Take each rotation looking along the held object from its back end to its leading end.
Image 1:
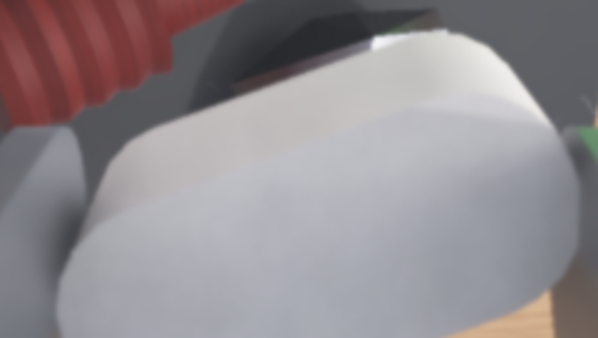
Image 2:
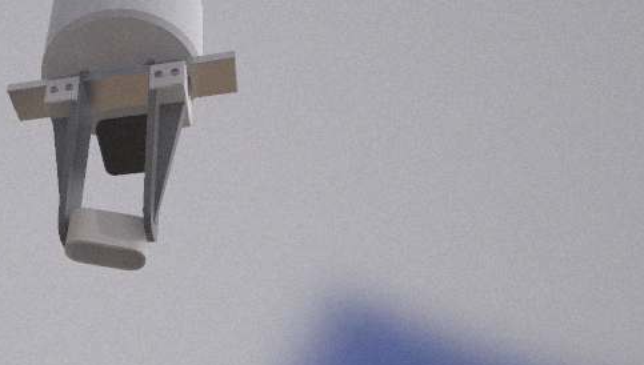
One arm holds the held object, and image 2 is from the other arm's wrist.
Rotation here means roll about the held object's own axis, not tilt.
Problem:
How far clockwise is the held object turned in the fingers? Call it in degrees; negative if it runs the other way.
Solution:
-19.9
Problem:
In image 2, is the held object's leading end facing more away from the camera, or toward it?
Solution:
toward
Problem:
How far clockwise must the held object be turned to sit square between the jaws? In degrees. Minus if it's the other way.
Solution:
19.9
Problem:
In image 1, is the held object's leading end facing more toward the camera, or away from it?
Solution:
away
